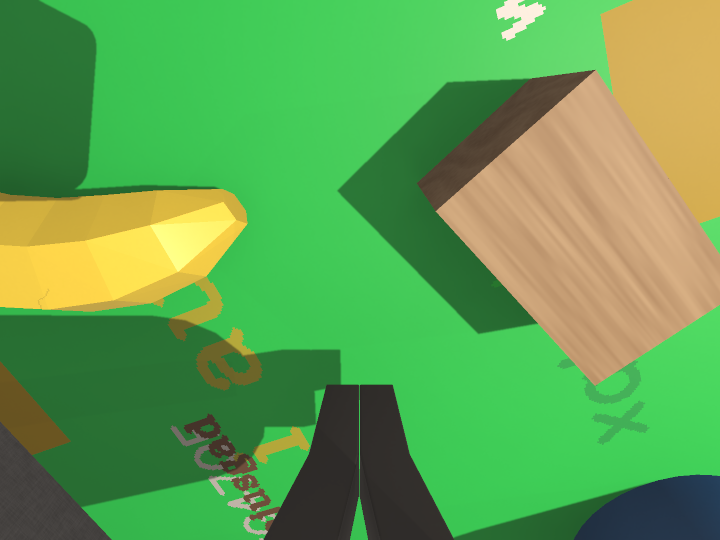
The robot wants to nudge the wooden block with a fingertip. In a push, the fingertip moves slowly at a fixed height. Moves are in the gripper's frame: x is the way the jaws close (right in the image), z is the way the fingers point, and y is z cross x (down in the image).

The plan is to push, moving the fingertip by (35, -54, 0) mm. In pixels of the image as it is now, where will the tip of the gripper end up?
(515, 213)

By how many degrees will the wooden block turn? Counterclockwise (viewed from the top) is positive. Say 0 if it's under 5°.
-32

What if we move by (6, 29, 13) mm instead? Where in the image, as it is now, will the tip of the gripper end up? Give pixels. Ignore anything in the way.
(379, 448)
